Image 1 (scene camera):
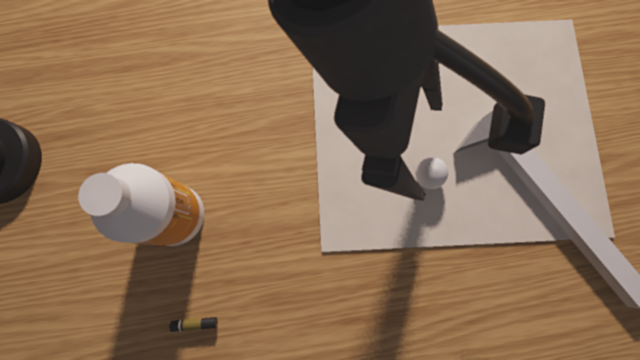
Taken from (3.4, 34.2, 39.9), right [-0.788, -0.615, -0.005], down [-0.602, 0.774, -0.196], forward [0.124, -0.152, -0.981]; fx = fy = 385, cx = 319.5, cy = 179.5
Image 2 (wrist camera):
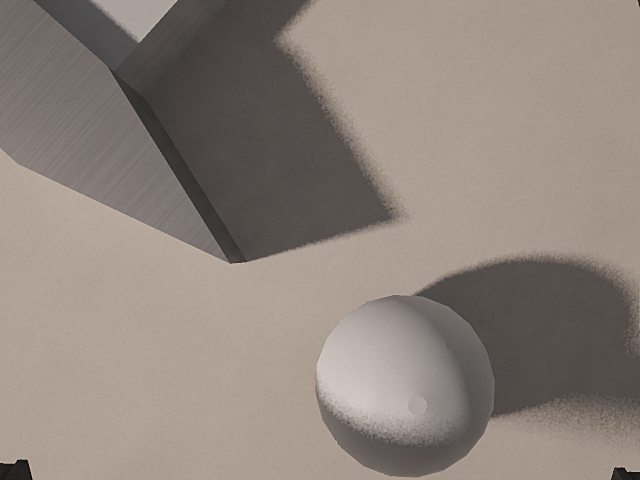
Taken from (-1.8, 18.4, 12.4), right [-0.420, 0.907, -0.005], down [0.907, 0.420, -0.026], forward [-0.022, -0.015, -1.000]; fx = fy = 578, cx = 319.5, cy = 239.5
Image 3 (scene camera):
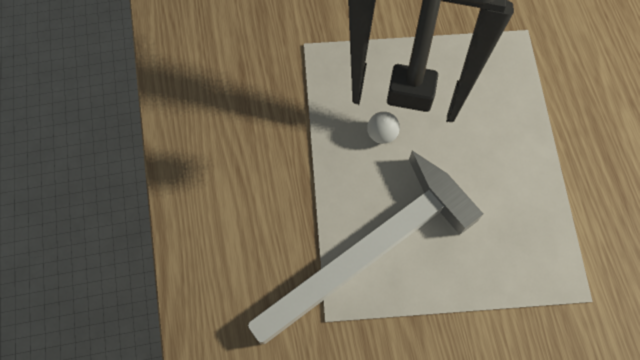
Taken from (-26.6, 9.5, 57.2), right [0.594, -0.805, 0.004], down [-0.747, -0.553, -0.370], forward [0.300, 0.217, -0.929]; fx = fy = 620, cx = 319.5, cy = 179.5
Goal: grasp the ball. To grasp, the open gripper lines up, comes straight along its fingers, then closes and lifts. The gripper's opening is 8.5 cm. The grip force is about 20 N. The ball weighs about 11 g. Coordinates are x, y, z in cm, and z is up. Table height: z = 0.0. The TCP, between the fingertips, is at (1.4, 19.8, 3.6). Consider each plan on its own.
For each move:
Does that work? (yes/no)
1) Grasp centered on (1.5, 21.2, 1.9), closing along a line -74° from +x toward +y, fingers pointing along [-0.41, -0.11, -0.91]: no
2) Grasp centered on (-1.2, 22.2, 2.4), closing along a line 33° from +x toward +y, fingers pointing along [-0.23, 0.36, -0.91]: no
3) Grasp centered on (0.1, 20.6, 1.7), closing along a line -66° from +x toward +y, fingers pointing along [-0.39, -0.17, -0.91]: yes
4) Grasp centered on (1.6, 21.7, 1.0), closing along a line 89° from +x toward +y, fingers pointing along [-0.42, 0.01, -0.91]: no
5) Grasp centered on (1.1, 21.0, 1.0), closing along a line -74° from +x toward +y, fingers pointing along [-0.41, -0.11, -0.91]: no
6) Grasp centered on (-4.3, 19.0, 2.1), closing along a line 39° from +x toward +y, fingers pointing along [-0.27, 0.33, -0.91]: no
